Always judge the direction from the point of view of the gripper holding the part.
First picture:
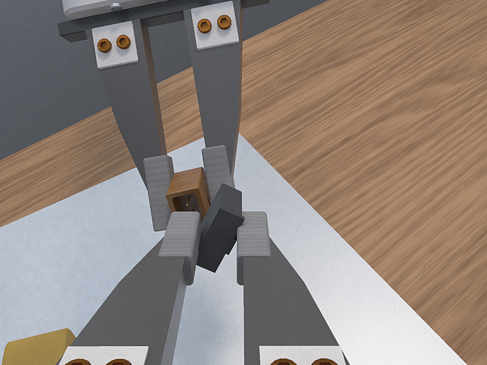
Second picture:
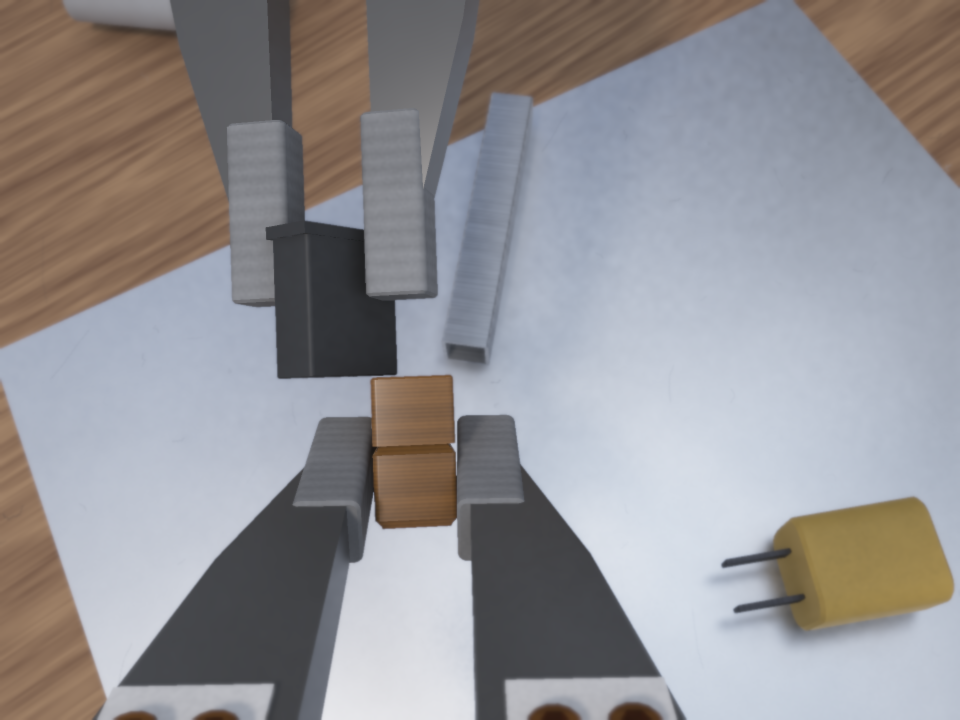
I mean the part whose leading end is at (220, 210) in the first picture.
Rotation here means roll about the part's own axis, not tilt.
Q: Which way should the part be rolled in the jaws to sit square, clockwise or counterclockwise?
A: Counterclockwise
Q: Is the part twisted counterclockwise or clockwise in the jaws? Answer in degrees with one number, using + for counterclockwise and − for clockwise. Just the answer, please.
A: -26.6
